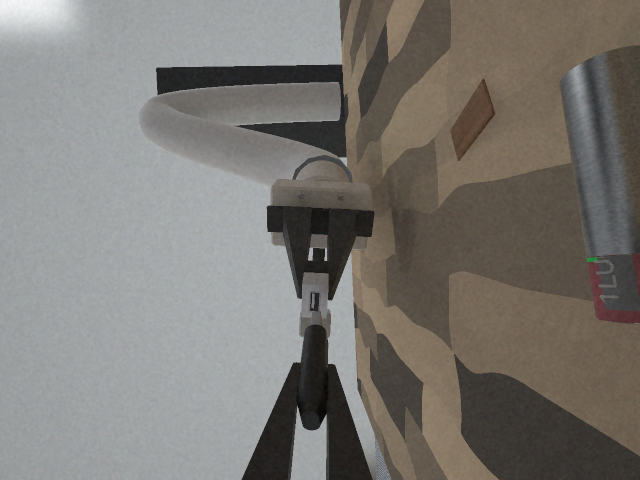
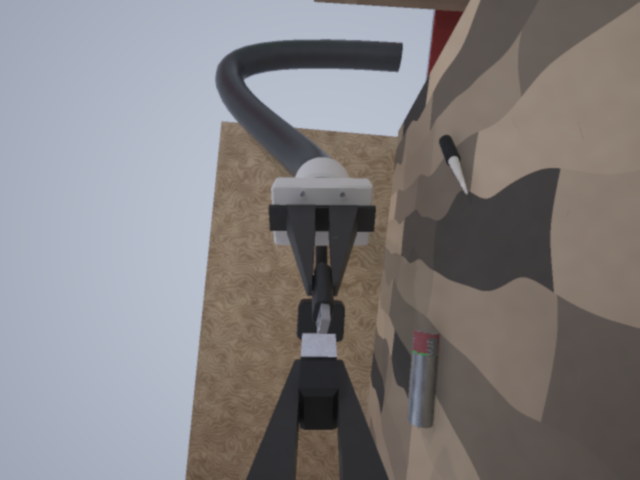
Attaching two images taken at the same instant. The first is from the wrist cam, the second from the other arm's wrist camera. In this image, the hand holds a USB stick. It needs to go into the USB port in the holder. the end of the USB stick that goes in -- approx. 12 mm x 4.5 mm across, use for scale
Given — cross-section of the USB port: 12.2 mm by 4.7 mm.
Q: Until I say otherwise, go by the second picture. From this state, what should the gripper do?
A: Turn the USB stick 11° clockwise, as seen from its back end. Move the USB stick 2.2 mm left. Then slide it straight in.
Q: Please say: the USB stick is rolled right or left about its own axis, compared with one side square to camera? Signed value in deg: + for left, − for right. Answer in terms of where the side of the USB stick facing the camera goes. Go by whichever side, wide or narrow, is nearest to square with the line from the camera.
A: -13
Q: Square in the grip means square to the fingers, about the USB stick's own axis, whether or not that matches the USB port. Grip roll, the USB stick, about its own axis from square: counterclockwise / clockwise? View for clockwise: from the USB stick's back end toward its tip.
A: Counterclockwise
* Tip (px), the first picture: (317, 320)
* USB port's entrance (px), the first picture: (314, 302)
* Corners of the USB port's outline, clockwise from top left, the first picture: (310, 292), (319, 292), (318, 311), (309, 310)
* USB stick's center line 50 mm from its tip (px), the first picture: (311, 411)
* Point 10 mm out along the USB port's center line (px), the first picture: (313, 313)
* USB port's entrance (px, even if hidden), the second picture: (318, 352)
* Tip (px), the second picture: (323, 329)
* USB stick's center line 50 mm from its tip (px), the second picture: (321, 272)
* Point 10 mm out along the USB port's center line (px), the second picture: (318, 337)
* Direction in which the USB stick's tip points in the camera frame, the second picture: [0.01, 0.45, -0.89]
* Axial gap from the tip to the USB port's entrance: 15.3 mm
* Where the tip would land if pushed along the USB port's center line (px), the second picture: (323, 352)
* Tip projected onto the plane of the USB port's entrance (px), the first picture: (318, 302)
